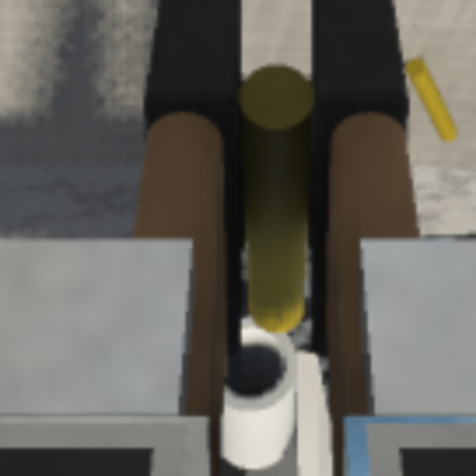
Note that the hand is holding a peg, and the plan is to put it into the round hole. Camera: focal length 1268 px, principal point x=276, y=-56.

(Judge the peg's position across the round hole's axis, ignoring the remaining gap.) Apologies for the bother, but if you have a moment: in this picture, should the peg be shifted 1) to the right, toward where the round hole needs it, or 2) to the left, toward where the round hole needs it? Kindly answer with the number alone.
2

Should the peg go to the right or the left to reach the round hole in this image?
The left

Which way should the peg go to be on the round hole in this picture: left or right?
left
